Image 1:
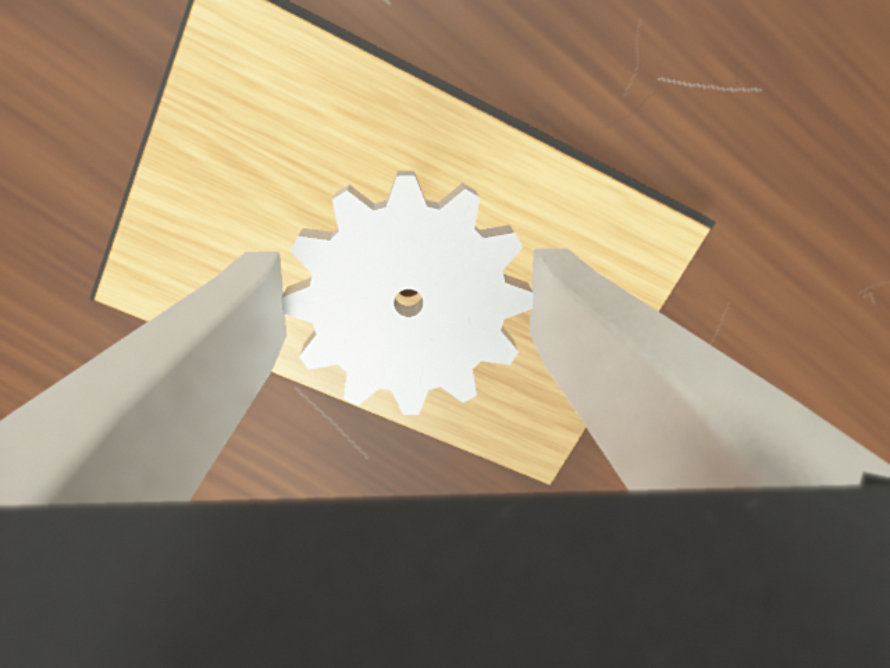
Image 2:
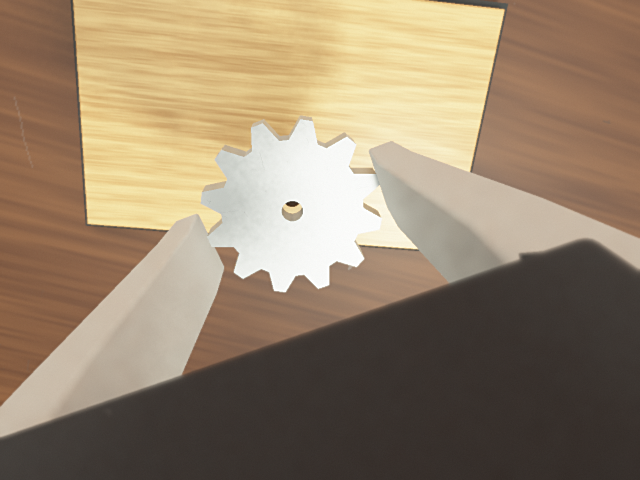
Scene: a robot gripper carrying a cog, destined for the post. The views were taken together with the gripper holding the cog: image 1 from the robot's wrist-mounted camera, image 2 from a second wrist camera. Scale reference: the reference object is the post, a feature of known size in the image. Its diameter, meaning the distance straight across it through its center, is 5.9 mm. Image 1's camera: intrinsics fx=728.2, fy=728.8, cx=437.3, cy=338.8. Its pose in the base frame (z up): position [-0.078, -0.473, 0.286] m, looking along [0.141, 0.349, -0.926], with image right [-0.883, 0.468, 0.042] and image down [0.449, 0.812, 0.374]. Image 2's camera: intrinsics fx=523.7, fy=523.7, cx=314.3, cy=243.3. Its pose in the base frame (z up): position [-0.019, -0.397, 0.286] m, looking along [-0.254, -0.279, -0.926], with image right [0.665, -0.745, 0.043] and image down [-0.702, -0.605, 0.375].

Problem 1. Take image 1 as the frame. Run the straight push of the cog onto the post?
Yes. It's lined up and straight, so slide it straight on.
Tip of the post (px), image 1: [408, 286]
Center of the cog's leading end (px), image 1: [408, 291]
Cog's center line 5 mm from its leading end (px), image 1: [408, 299]
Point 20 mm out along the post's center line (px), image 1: [408, 317]
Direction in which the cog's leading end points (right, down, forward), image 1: [-0.05, -0.37, 0.93]
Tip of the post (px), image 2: [292, 199]
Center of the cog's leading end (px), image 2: [292, 203]
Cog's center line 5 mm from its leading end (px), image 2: [292, 208]
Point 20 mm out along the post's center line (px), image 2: [292, 220]
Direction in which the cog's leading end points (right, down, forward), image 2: [-0.04, -0.38, 0.93]
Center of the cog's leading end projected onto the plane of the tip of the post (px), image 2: [292, 199]
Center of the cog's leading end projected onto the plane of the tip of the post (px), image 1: [408, 285]
